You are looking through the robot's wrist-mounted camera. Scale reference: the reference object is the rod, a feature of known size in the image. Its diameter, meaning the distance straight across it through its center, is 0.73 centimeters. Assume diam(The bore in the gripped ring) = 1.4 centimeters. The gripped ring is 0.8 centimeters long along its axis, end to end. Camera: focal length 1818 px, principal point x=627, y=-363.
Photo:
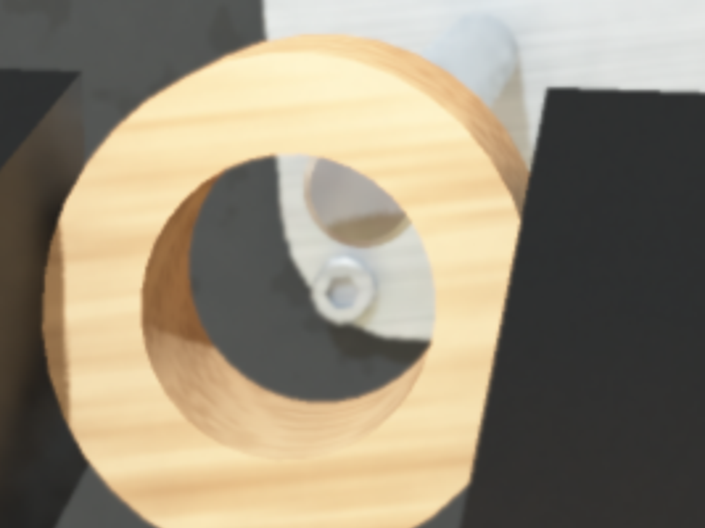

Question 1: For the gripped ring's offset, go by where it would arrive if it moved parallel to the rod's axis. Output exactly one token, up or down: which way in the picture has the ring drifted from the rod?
down
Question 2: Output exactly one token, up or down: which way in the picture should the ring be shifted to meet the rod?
up
